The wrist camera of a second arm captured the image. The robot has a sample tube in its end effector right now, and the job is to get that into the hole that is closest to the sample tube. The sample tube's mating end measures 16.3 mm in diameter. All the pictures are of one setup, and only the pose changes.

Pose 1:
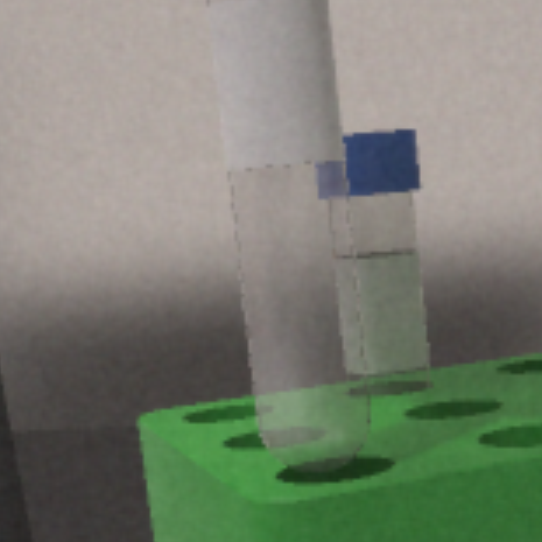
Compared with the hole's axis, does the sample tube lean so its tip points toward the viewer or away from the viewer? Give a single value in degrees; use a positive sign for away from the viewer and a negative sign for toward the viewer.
0.0
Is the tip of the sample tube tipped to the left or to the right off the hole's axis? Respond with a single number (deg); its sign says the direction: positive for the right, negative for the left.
0.0
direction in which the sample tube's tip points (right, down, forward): [0.09, 0.98, 0.20]

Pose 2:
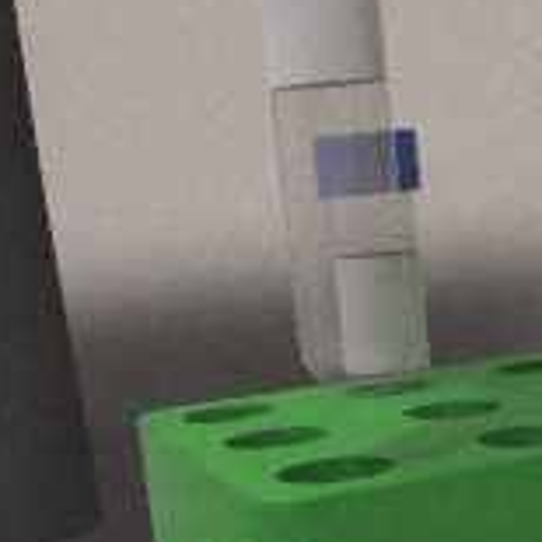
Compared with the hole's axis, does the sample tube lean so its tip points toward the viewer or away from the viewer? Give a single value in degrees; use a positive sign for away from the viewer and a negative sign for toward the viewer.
0.0
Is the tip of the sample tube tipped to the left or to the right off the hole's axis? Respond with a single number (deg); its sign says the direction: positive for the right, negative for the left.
0.0
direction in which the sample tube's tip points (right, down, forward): [0.09, 0.98, 0.20]

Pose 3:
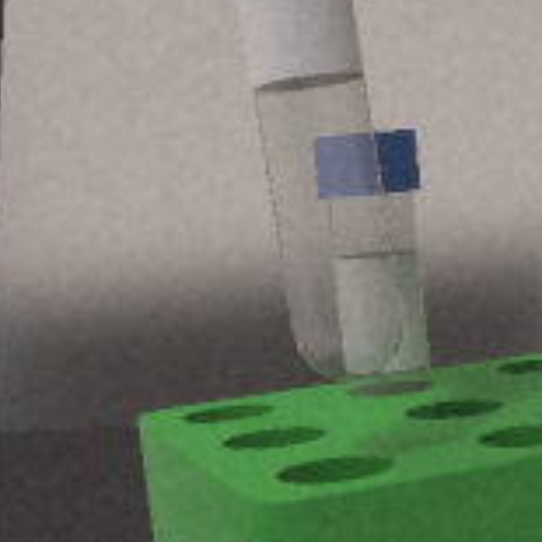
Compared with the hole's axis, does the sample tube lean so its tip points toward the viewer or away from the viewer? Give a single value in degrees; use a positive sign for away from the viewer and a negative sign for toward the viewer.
-3.5
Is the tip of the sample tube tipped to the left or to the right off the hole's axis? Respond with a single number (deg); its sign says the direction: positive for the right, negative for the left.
3.1
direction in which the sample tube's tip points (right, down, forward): [0.15, 0.98, 0.14]

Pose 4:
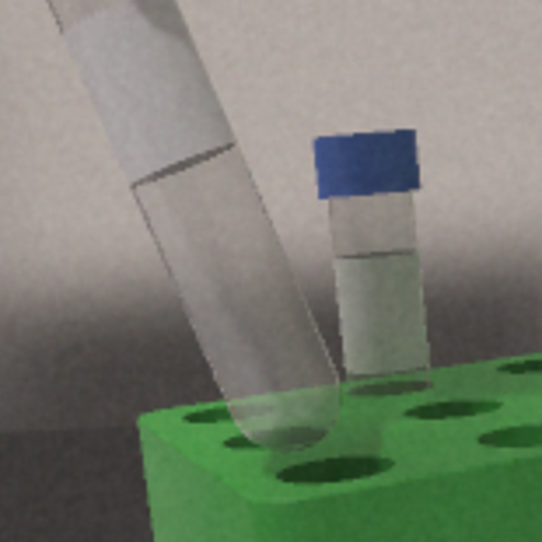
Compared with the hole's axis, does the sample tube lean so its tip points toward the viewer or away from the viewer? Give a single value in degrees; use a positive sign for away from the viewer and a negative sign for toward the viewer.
-3.0
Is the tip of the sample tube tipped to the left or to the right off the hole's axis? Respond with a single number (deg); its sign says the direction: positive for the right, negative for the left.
17.0
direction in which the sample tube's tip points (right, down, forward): [0.38, 0.91, 0.17]

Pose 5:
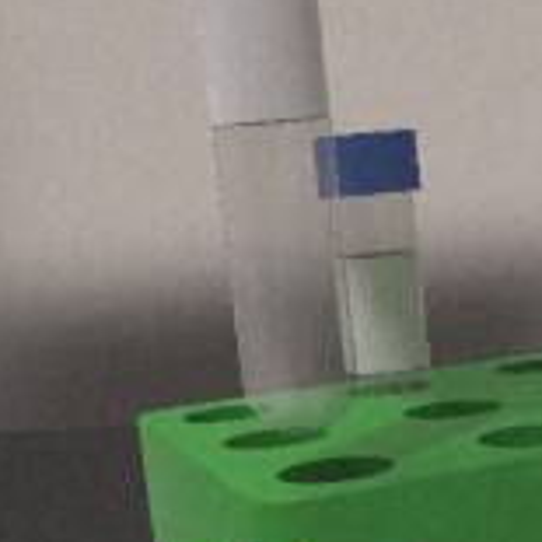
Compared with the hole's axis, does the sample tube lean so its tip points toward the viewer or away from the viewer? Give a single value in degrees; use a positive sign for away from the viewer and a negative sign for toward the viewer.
0.0
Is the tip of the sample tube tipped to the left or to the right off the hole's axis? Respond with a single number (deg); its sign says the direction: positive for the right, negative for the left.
0.0
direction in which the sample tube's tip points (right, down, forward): [0.09, 0.98, 0.20]
